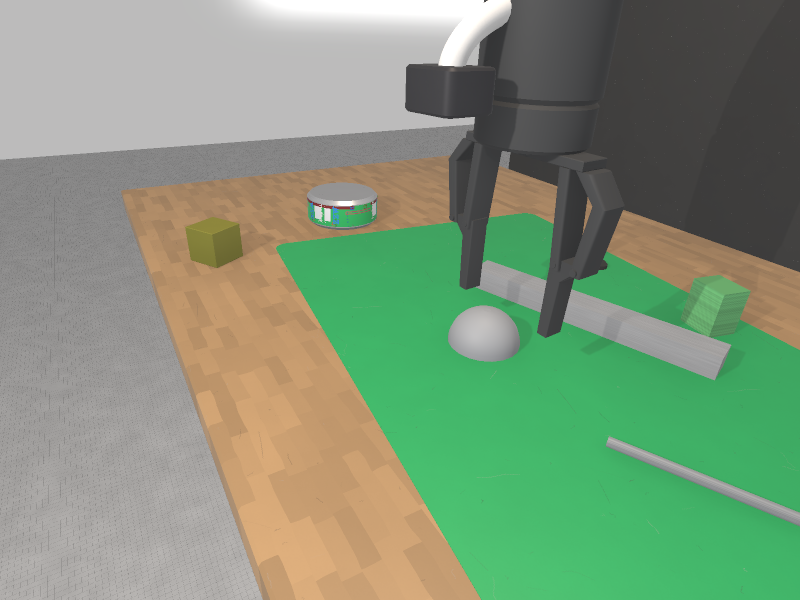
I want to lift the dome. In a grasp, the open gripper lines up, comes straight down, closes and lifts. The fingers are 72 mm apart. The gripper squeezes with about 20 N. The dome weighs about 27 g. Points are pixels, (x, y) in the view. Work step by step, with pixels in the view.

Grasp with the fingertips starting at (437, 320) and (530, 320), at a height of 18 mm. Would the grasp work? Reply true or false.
Way in: clear.
The fingers overlap it by 10 mm from their tips.
They meet a corner or a slope.
That's too steep for friction to hold.
Answer: false
